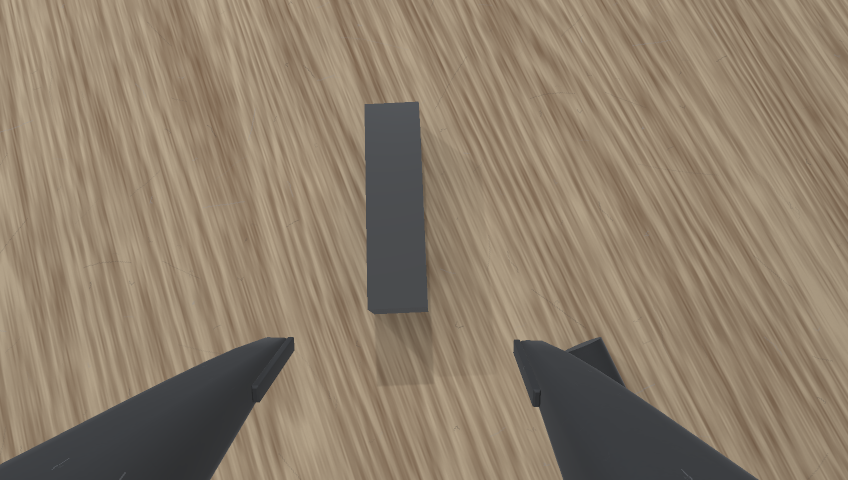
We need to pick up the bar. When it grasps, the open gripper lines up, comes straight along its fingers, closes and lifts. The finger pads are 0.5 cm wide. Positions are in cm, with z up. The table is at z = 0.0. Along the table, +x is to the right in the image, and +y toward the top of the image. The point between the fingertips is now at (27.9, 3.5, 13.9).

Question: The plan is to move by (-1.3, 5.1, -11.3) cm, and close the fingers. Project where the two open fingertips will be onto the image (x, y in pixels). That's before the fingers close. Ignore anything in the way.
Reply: (332, 257) and (455, 258)

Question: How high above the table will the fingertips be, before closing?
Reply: 2.6 cm

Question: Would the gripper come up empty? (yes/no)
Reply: no

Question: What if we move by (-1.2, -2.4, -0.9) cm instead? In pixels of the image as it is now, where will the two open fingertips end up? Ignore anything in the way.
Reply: (263, 418) and (476, 421)

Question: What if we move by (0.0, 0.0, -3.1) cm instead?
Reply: (317, 345) and (500, 347)

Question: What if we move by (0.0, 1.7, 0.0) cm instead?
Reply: (297, 291) and (511, 293)

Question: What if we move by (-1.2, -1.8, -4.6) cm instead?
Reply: (295, 391) and (467, 393)
